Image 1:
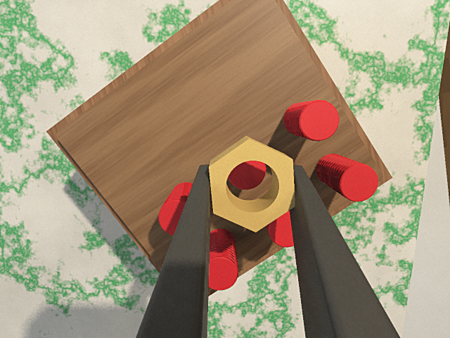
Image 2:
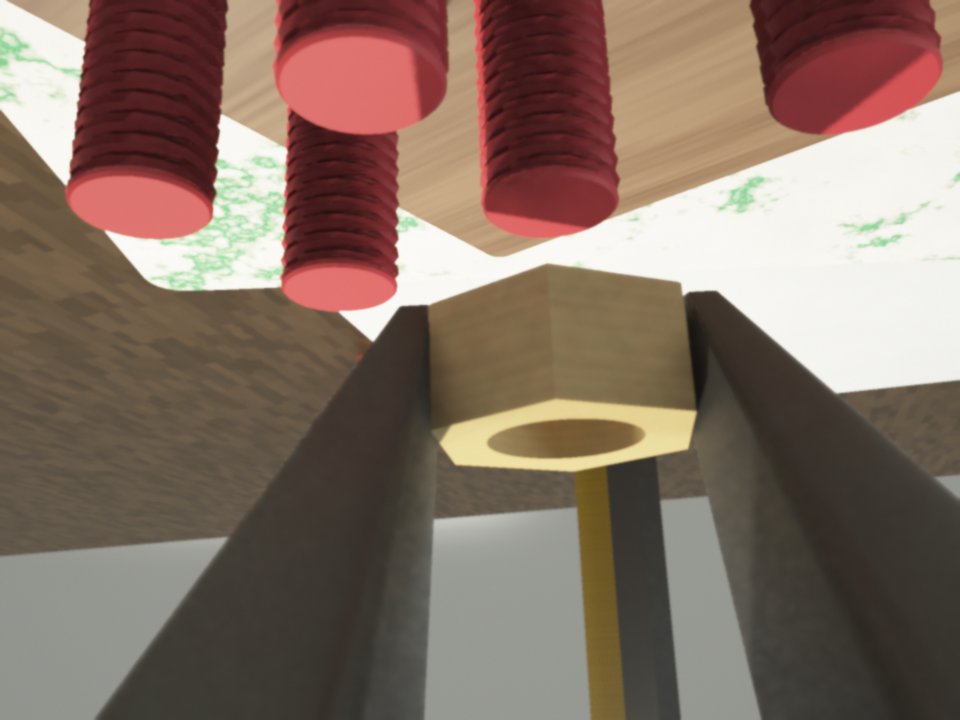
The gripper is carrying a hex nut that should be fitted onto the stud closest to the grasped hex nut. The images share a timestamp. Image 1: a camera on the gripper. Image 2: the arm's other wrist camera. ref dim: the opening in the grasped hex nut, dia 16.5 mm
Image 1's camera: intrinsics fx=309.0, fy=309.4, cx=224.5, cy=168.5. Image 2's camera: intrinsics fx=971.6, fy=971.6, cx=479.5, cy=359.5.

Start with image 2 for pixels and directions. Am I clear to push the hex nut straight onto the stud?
Yes. It's lined up and straight, so slide it straight on.
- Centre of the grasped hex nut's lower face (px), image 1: [249, 177]
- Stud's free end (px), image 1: [246, 171]
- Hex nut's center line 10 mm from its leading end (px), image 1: [251, 184]
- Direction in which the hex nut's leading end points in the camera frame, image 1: [0.00, -0.18, 0.98]
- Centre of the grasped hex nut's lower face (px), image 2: [557, 318]
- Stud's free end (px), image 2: [550, 209]
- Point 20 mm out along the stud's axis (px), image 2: [561, 377]
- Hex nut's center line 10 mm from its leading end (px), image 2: [563, 406]
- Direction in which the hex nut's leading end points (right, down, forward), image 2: [-0.03, -0.94, 0.33]
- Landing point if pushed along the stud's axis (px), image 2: [551, 209]
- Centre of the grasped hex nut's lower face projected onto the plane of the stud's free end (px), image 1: [246, 170]

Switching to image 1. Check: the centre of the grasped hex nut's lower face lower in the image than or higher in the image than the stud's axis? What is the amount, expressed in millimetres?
0.1 mm higher
